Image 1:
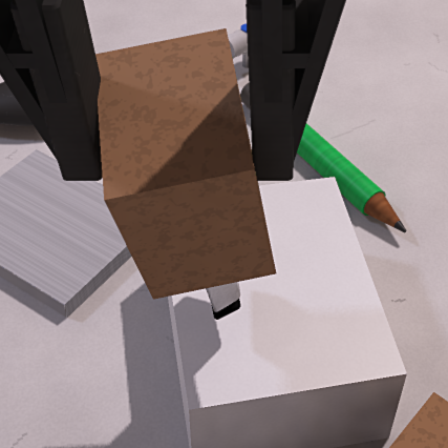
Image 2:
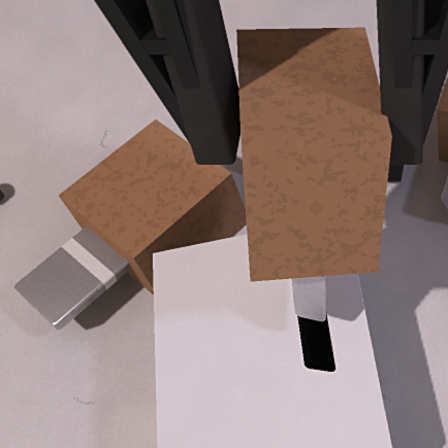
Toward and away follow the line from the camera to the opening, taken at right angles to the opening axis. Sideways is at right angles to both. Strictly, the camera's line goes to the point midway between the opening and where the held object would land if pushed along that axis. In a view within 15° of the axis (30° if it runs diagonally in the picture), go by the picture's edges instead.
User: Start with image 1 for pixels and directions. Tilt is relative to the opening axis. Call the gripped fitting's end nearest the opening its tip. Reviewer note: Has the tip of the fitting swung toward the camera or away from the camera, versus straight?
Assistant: The tip has swung 10° away from the camera.

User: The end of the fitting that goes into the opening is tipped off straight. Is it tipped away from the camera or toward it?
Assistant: away

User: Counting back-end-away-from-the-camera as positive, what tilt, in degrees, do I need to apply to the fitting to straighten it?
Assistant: 10 degrees

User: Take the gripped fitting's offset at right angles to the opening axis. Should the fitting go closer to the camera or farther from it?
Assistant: Farther

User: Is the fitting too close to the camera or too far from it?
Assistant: Too close

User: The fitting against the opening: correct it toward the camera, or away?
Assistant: away

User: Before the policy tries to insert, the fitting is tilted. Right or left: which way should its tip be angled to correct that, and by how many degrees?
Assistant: Left, 9 degrees

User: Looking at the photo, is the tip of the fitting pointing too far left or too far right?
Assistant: It's pointing too far right.

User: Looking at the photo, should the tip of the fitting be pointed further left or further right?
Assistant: It should be pointed further left.

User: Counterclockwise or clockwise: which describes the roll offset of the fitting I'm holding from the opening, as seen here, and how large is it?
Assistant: Clockwise, 2°.

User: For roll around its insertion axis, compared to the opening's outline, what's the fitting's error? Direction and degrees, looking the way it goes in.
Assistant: Clockwise 2°
